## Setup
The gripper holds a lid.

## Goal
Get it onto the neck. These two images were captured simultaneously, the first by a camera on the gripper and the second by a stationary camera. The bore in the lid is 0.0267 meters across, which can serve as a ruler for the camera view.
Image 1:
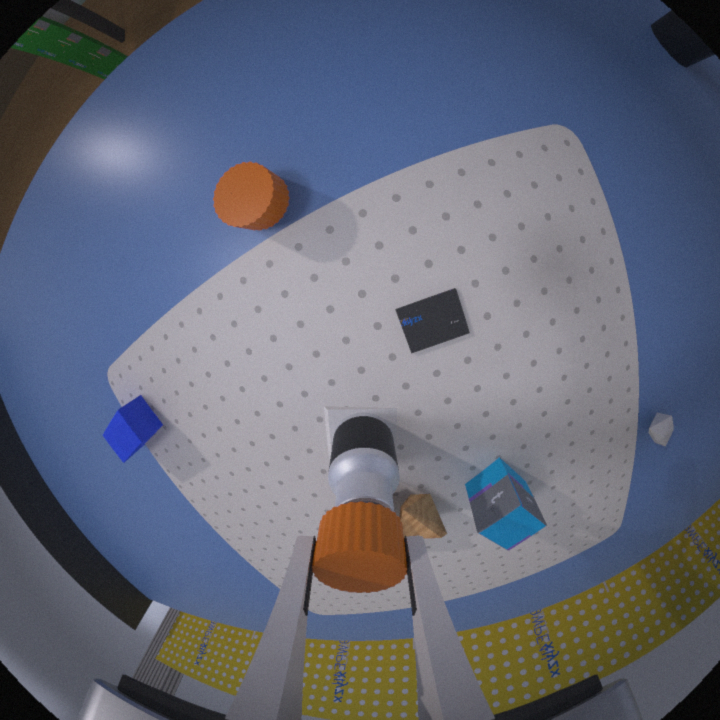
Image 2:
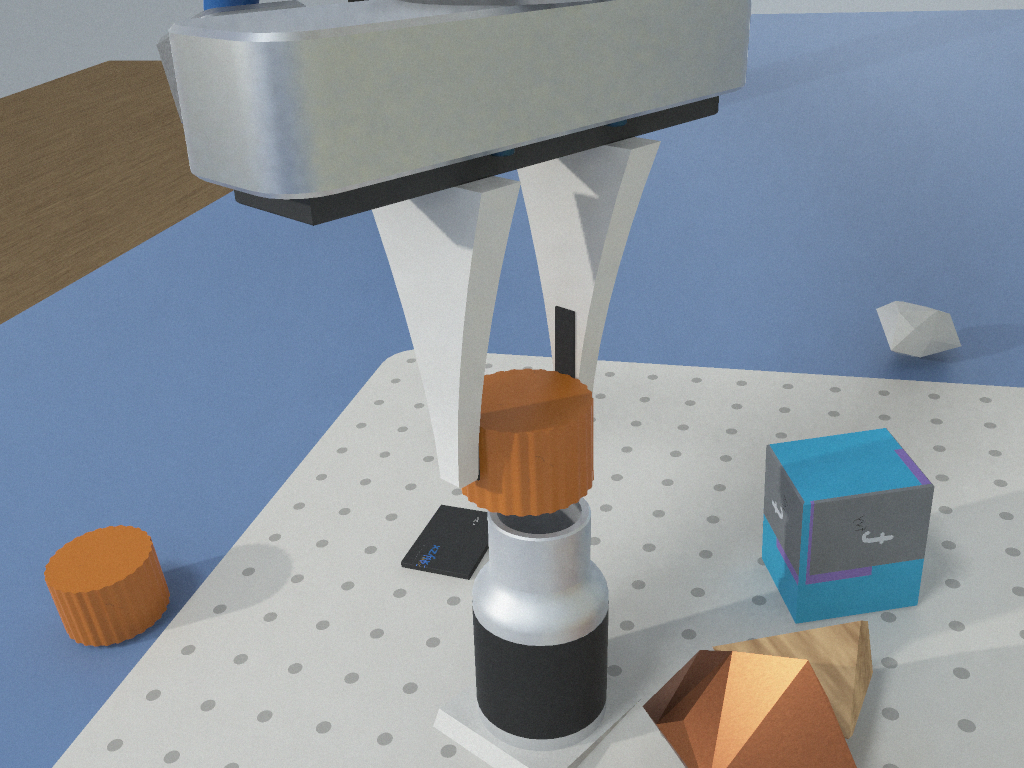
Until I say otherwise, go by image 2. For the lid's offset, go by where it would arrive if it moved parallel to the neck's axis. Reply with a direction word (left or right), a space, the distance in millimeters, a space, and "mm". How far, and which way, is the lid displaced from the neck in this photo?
left 3.0 mm
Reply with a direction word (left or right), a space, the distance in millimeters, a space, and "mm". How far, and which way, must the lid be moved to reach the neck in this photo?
right 3.0 mm
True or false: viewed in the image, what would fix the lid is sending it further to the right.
True
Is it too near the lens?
No
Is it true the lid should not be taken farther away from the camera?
Yes
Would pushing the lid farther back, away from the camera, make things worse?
Yes
